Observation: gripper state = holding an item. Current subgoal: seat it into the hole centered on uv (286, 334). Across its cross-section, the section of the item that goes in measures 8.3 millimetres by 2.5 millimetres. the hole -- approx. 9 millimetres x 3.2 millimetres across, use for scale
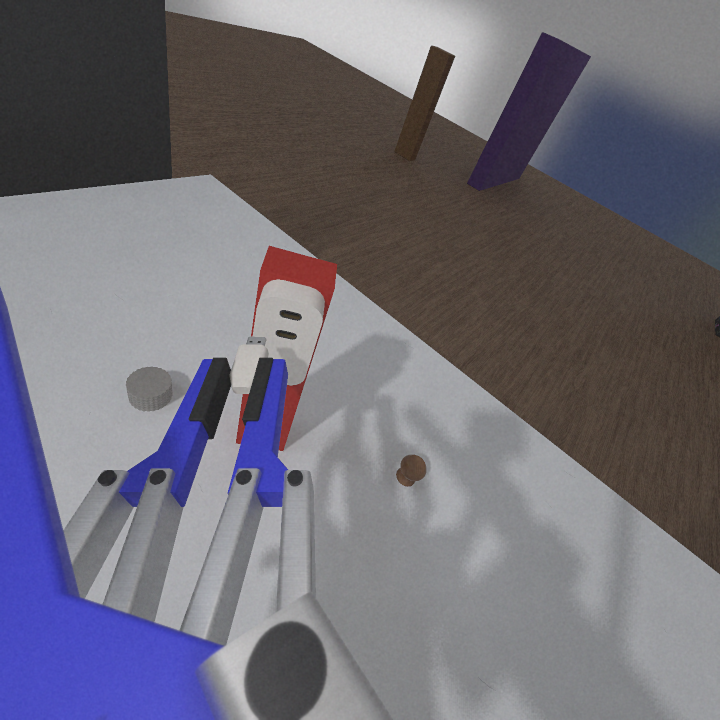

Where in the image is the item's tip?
(257, 338)

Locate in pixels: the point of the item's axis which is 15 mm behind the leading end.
(249, 364)

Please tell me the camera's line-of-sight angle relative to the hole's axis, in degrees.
44

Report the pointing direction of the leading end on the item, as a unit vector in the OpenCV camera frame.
[0.03, -0.75, 0.66]

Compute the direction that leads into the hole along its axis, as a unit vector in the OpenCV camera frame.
[0.01, -0.71, 0.70]

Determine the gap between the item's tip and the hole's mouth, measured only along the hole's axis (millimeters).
15

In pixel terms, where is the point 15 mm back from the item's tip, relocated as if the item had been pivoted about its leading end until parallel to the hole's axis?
(250, 362)

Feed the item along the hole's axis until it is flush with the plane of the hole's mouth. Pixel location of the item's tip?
(263, 316)

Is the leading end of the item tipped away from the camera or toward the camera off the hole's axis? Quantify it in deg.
3 degrees toward

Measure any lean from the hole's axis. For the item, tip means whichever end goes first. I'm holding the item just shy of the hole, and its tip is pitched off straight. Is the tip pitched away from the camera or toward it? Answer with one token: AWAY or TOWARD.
TOWARD

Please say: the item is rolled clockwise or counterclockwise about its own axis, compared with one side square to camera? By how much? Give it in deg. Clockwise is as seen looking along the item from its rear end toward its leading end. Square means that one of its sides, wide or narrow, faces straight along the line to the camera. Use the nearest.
22 degrees counterclockwise

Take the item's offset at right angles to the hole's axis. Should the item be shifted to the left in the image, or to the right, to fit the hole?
It should be shifted to the right.

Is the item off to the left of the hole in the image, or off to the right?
It's off to the left.

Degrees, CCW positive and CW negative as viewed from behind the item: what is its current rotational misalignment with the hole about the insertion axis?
17°

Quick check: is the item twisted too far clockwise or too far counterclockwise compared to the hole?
counterclockwise

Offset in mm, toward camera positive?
8 mm

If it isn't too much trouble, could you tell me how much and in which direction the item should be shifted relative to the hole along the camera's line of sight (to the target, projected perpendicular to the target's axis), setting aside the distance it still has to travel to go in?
8 mm away from the camera
